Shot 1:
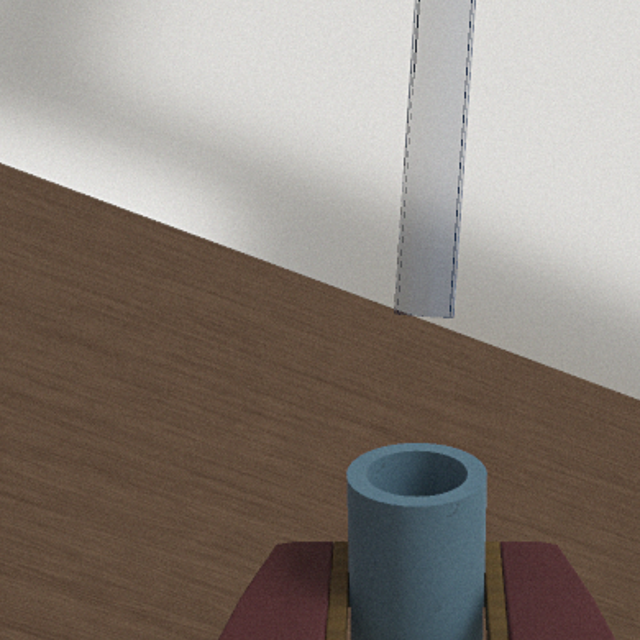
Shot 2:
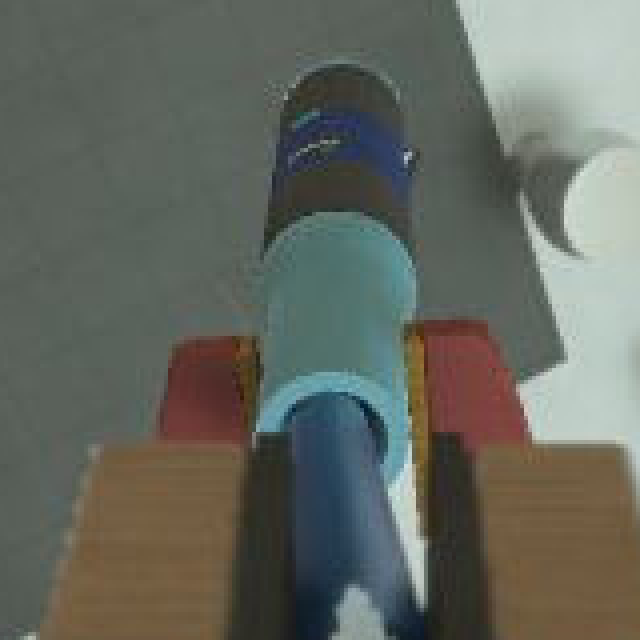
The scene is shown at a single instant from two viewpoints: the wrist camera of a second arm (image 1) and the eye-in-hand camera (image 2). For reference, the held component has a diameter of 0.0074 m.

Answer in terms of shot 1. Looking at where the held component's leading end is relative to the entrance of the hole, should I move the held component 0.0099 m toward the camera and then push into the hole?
Not yet. Swing the held component's back end 3.8° left and 17.5° toward the camera, pivoting on its tip. Then make that move, and slide it straight in.
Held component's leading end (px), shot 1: (423, 316)
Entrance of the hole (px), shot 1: (416, 472)
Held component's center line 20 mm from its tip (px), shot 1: (435, 152)
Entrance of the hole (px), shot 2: (332, 441)
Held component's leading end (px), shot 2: (329, 428)
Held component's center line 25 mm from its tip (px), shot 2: (336, 476)
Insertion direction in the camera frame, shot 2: [0.00, -0.48, 0.88]
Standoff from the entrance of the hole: 0.0165 m
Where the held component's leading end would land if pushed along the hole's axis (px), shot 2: (331, 358)
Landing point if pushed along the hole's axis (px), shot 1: (423, 437)

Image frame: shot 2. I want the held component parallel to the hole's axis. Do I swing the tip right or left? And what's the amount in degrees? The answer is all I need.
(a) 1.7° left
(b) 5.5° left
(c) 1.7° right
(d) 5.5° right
c

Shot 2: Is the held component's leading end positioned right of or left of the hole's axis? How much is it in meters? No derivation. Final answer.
0.0004 m left
